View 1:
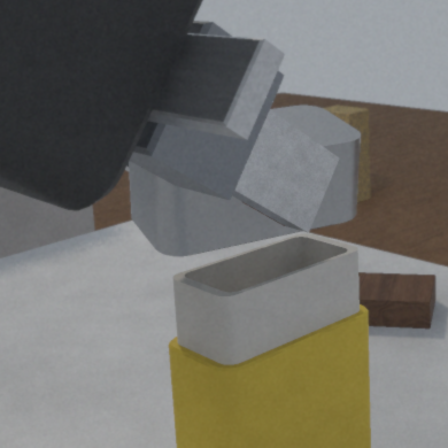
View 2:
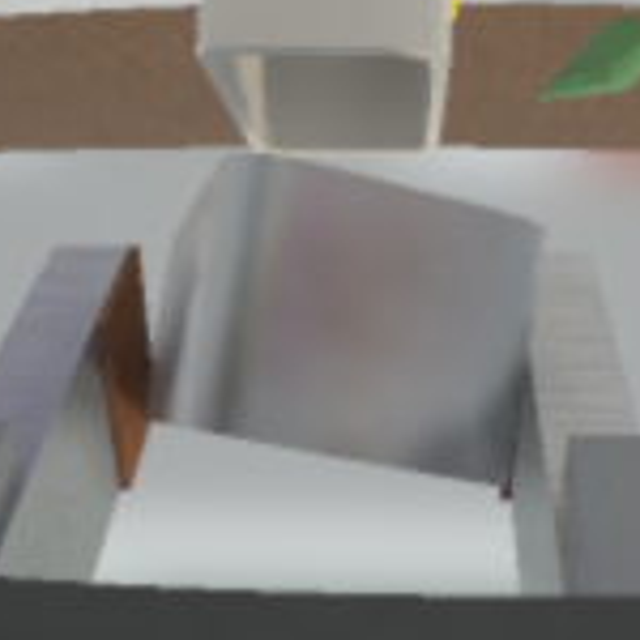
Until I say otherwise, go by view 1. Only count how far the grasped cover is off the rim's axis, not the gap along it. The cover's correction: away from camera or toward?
Away from the camera.

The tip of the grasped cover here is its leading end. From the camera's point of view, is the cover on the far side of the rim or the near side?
The near side

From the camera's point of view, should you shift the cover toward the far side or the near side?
The far side

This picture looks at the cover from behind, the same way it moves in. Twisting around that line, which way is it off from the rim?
Clockwise.

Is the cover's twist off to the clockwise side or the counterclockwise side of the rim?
clockwise

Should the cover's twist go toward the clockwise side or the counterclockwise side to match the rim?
counterclockwise

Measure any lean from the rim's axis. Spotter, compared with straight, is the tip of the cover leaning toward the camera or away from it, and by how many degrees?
Away from the camera, 10°

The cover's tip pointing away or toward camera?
away

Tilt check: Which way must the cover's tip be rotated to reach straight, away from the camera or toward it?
The tip must be rotated 10° toward the camera.

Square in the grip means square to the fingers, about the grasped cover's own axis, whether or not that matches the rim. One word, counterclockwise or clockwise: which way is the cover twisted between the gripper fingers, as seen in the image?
clockwise

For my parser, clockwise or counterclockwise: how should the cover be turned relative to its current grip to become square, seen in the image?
counterclockwise

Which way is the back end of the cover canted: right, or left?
It's canted right.

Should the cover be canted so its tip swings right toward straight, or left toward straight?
Right

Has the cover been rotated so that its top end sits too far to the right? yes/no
yes

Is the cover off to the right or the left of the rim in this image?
The left

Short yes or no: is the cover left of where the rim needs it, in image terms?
Yes

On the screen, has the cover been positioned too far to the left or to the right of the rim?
It has been positioned too far to the left.
